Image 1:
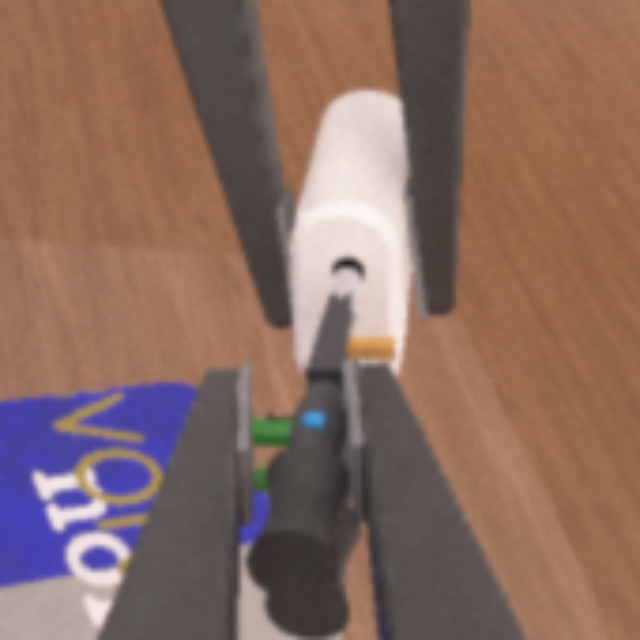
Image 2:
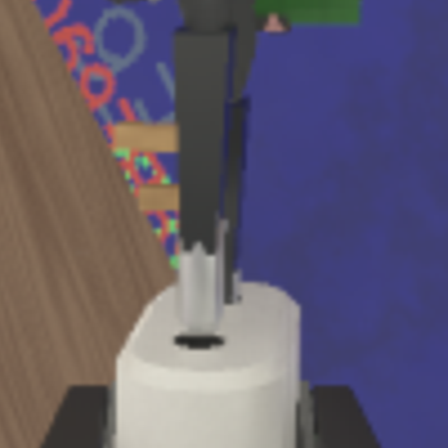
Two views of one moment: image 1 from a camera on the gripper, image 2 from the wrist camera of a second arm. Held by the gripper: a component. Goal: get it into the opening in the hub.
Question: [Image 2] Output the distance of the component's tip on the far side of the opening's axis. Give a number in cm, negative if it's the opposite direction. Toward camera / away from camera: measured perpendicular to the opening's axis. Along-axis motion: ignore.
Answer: +0.03
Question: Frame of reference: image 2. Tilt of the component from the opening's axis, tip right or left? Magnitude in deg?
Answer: 0 degrees
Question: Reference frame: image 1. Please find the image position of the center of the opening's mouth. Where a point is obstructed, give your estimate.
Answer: [348, 271]
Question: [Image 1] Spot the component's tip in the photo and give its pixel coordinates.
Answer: [347, 277]
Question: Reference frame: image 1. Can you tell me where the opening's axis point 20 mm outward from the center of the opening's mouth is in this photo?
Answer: [333, 347]
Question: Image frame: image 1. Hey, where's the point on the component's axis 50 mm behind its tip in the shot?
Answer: [305, 496]
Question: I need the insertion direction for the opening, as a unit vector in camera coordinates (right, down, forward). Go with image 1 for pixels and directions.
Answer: [0.18, -0.53, 0.83]
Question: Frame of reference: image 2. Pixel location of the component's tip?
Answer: [199, 327]
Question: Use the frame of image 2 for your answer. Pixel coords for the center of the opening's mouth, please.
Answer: [198, 340]
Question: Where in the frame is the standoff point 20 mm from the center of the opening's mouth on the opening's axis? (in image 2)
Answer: [202, 134]
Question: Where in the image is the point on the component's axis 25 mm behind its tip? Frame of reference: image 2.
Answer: [204, 66]
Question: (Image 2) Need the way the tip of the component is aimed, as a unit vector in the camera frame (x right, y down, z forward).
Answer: [-0.01, 0.96, 0.30]
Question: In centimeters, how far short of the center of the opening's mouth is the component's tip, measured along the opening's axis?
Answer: 0.13 cm
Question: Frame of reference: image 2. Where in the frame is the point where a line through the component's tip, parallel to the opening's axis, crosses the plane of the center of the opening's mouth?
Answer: [199, 340]
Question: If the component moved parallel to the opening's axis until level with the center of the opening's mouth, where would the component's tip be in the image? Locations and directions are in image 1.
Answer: [348, 273]
